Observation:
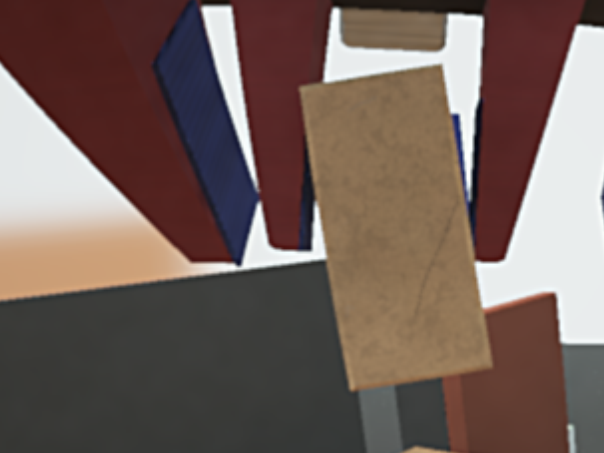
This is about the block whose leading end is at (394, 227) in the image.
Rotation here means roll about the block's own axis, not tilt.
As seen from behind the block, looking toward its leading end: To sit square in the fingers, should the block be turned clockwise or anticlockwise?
anticlockwise
